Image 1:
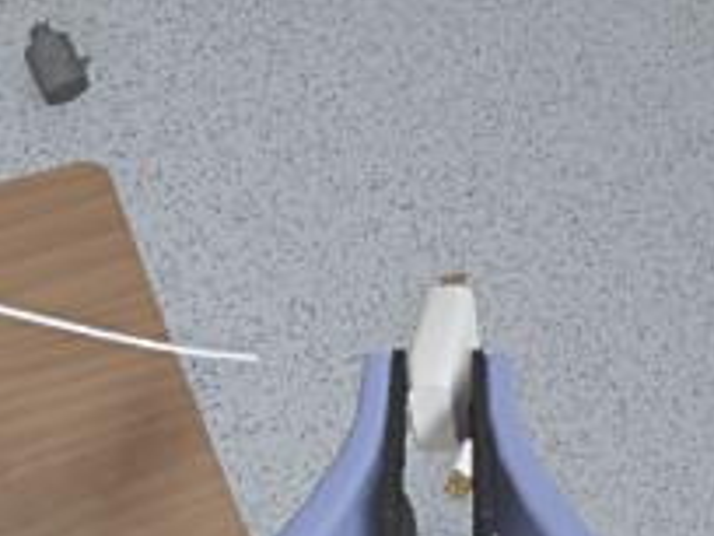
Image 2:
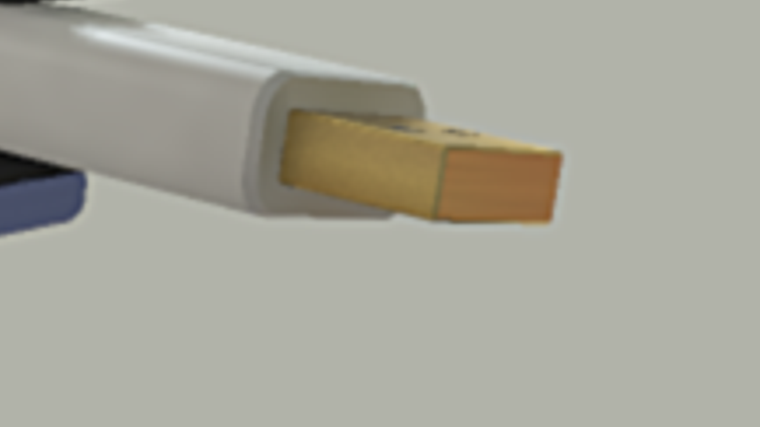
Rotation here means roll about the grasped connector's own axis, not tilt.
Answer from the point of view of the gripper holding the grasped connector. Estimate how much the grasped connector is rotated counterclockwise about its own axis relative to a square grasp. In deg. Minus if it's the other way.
7
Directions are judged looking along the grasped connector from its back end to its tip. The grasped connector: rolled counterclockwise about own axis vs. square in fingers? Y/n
yes
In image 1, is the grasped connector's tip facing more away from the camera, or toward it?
away
